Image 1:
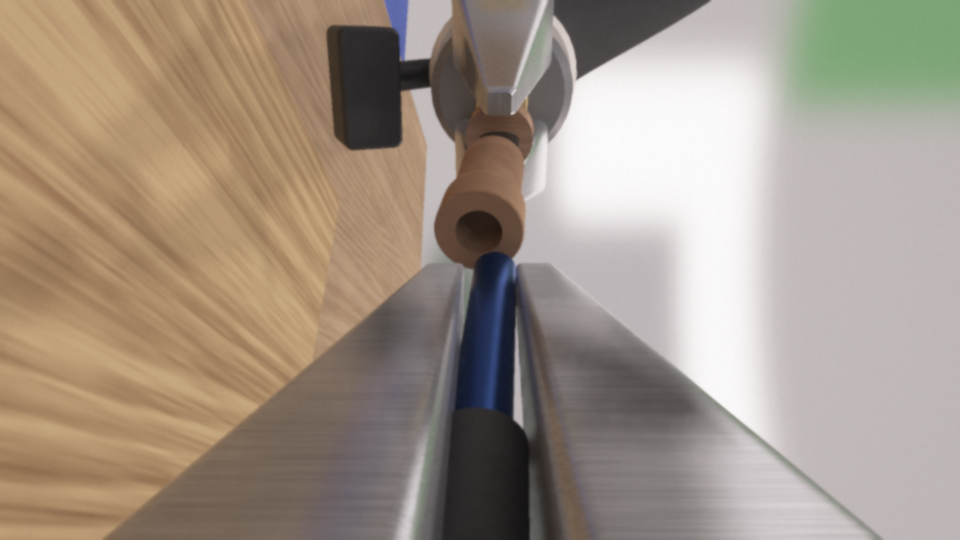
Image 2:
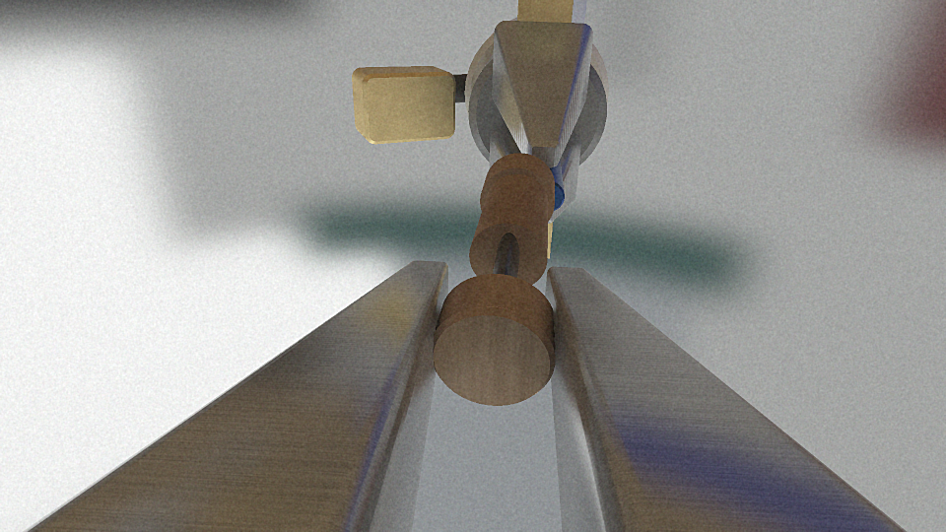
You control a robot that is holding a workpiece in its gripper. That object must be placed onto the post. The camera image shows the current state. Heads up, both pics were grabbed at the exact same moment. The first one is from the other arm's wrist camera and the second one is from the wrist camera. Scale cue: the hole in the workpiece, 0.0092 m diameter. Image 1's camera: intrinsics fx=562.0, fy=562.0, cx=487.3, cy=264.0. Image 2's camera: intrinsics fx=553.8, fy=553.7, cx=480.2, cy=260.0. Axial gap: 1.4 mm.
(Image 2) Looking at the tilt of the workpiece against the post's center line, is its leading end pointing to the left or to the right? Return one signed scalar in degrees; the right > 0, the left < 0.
2.5
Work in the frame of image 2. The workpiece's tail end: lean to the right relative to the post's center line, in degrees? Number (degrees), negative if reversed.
-2.5
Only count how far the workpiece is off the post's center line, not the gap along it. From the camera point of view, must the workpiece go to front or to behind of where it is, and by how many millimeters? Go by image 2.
To behind, 4 mm
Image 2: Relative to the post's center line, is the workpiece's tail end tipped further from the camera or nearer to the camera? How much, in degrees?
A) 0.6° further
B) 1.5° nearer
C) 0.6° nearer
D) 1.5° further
D
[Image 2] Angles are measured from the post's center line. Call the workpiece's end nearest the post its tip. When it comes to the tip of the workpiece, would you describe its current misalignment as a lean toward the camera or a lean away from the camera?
Toward
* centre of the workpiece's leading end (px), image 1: (478, 232)
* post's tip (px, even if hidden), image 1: (495, 269)
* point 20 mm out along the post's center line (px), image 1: (499, 227)
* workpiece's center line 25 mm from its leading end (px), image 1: (489, 182)
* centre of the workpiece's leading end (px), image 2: (519, 186)
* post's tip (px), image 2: (547, 197)
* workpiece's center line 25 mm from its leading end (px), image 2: (512, 232)
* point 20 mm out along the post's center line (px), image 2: (550, 232)
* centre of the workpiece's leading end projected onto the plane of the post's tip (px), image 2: (519, 183)
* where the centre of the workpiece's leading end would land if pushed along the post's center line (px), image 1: (478, 235)
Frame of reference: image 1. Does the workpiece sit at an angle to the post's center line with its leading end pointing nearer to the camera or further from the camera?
further
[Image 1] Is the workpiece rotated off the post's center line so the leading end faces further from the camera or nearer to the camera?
further
